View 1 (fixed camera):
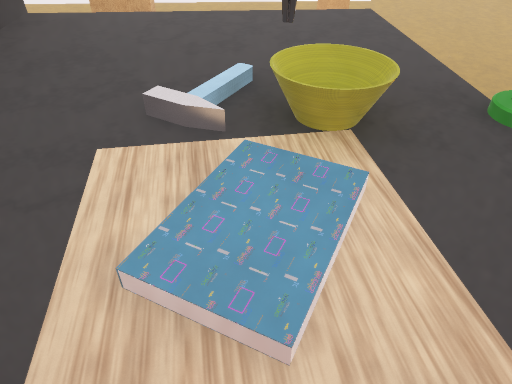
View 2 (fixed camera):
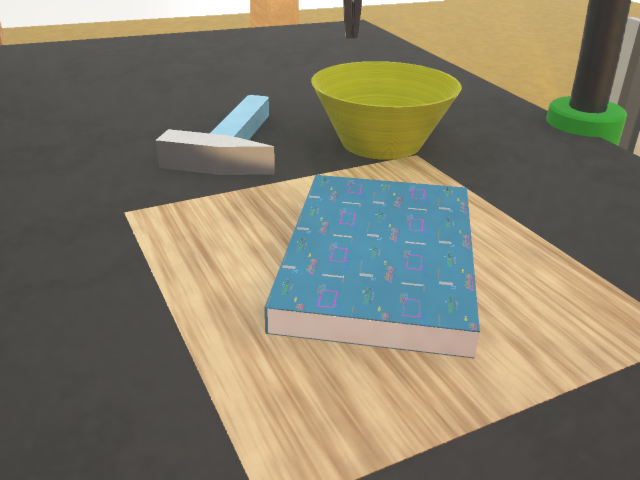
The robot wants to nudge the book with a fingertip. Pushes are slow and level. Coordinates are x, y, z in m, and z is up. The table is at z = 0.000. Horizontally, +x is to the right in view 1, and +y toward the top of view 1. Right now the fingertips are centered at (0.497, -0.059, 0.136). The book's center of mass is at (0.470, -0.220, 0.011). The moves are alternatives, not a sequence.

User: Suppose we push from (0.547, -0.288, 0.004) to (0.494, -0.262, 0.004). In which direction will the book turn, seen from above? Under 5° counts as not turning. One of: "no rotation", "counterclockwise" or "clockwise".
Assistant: clockwise

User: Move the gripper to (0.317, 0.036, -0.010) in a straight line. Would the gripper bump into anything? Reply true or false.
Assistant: true

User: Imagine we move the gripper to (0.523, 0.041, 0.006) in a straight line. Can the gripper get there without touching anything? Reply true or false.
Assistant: false
